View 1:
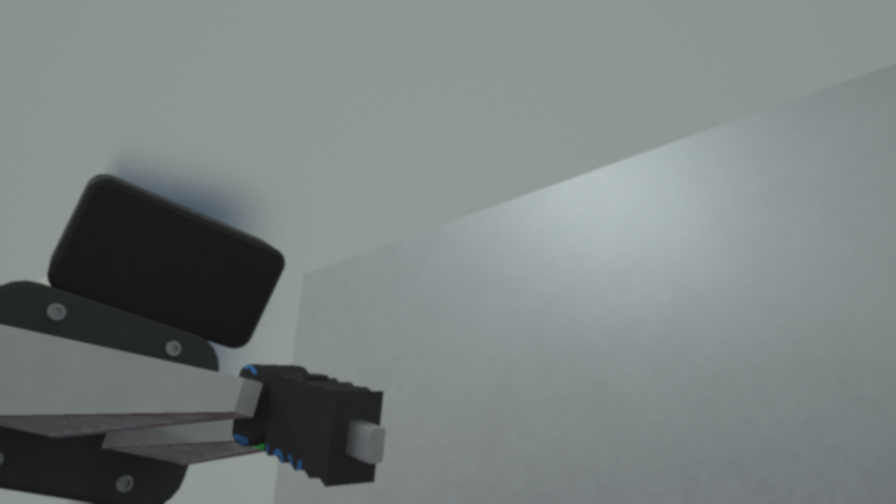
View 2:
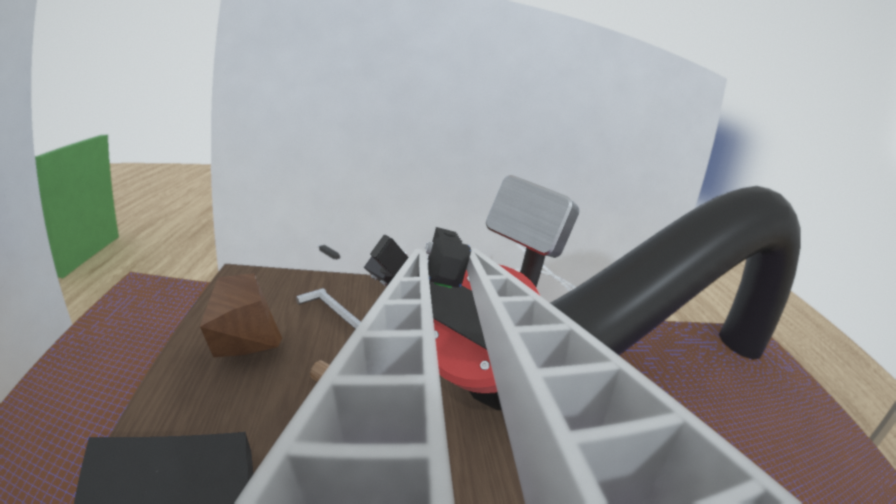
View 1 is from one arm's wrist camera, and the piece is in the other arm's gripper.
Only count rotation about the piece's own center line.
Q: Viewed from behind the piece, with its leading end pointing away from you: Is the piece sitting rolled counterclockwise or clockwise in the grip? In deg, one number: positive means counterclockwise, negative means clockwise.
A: -15

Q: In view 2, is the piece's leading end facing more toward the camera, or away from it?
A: Away

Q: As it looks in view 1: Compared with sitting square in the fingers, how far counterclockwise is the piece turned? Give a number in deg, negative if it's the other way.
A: +15

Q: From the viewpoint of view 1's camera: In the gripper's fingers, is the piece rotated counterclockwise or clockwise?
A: Counterclockwise

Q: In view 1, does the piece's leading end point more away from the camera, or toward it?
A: Toward

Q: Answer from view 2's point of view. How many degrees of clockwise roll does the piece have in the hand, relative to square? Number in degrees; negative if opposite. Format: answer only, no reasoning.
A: +15
